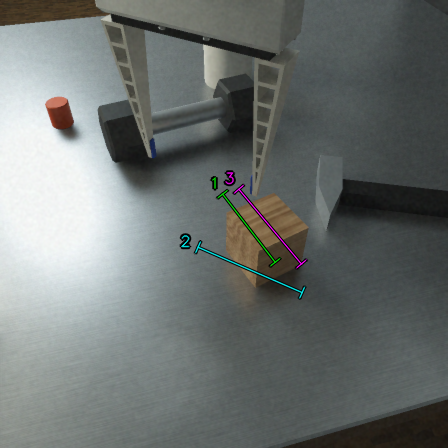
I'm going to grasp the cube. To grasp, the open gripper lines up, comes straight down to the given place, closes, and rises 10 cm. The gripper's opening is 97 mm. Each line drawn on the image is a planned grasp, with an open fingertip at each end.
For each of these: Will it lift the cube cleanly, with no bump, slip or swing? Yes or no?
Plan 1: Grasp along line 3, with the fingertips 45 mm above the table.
Yes
